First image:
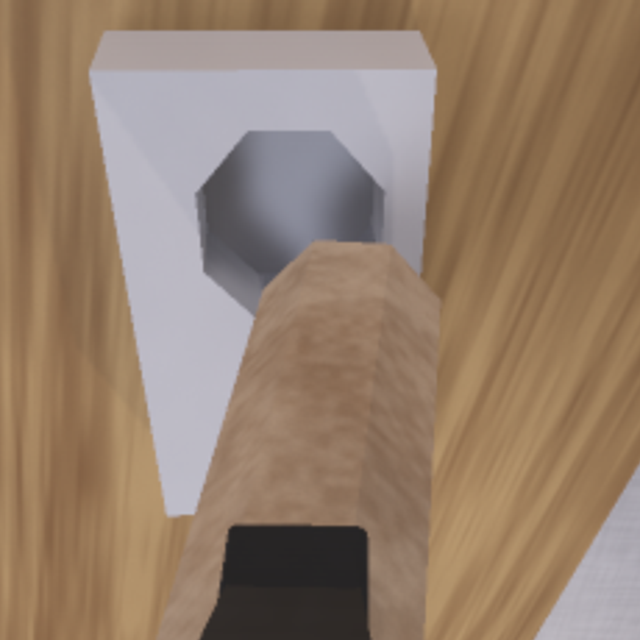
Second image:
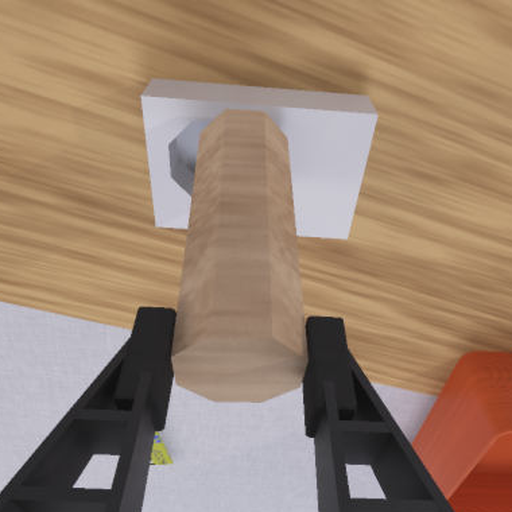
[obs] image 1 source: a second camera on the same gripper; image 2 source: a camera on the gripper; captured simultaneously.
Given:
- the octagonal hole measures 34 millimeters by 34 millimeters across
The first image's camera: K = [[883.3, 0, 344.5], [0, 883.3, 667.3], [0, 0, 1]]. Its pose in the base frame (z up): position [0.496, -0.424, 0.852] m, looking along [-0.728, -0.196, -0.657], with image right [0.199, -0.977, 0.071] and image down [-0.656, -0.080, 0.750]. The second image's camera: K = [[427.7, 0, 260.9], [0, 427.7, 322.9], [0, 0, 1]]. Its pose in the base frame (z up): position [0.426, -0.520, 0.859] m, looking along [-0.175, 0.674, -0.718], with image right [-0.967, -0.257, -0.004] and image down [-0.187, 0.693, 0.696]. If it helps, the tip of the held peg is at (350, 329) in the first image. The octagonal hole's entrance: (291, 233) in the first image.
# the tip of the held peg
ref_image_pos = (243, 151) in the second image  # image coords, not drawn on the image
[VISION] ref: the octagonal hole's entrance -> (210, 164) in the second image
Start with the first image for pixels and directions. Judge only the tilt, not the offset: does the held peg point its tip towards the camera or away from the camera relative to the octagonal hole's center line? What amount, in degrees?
Towards, 0.8°
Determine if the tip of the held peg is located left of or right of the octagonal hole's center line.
Right
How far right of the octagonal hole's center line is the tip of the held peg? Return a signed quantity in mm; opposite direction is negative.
9.0
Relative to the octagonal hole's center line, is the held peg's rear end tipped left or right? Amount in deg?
Left, 9.5°
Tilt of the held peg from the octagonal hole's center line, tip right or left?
Right
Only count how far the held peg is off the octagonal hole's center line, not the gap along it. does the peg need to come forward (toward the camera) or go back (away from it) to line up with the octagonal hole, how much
forward, 14.9 mm
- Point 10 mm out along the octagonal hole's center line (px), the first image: (293, 256)
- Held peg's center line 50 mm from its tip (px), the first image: (322, 498)
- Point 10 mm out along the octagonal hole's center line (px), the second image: (208, 175)
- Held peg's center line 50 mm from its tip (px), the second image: (241, 240)
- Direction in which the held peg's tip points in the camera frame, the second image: [-0.01, -0.80, 0.59]
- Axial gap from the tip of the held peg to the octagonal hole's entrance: 10.0 mm
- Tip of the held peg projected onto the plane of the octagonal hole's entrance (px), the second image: (244, 141)
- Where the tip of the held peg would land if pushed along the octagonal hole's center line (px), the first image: (347, 303)
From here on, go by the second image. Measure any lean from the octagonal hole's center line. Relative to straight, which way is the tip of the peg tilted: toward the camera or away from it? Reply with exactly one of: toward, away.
toward
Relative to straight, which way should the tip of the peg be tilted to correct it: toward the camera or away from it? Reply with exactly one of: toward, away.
away
